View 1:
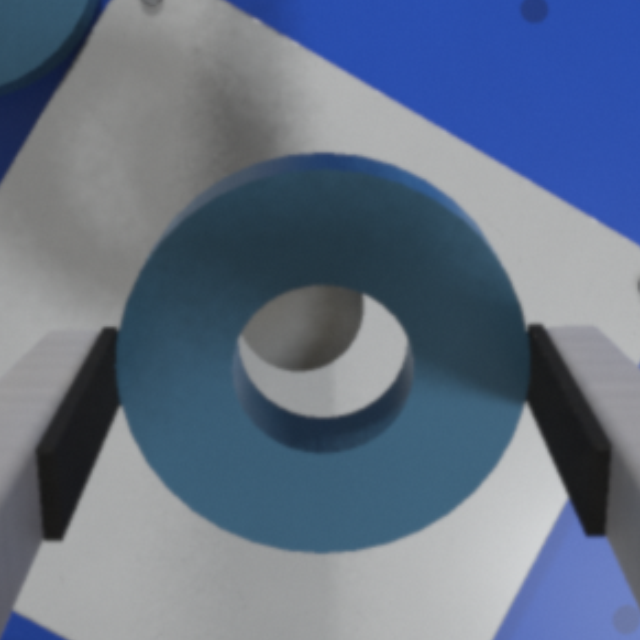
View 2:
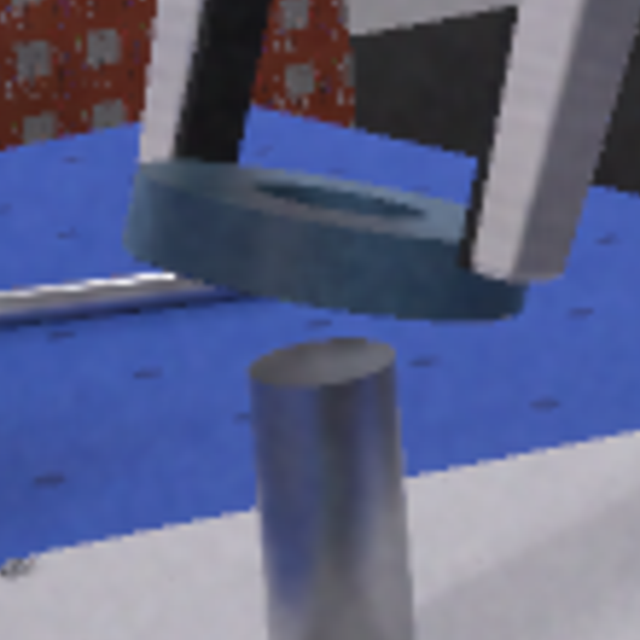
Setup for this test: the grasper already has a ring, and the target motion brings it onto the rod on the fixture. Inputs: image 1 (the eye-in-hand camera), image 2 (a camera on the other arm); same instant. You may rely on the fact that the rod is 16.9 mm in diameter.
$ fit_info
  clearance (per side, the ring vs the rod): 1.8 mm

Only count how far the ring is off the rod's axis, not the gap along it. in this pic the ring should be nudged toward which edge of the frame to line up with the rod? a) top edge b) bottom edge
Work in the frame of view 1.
a

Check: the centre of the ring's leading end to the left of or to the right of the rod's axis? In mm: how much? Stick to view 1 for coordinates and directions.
right, 2.1 mm

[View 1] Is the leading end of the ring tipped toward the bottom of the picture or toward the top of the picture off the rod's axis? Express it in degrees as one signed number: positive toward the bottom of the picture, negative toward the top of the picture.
-16

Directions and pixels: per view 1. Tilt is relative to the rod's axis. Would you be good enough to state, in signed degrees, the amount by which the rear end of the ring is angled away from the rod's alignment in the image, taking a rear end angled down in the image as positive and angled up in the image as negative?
+16°

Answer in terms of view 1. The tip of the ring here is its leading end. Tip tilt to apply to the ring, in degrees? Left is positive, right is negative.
+5°

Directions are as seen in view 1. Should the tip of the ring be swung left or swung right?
It should be swung left.

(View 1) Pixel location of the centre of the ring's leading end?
[322, 340]

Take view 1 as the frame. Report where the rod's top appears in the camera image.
[300, 306]

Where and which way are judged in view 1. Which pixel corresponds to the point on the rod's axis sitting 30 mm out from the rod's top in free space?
[322, 332]

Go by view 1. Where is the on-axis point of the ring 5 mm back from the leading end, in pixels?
[322, 357]

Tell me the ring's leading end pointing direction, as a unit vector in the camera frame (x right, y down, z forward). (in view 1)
[0.00, -0.25, 0.97]

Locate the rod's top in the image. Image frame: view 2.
[321, 361]

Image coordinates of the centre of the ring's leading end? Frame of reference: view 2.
[325, 276]

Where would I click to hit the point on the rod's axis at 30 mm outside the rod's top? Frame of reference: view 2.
[303, 105]

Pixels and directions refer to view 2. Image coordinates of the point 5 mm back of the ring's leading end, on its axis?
[334, 233]

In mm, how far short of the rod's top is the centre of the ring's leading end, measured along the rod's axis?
8.9 mm

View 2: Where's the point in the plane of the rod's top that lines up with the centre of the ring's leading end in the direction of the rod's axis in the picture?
[331, 350]

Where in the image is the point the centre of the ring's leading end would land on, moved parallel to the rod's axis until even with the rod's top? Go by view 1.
[316, 331]
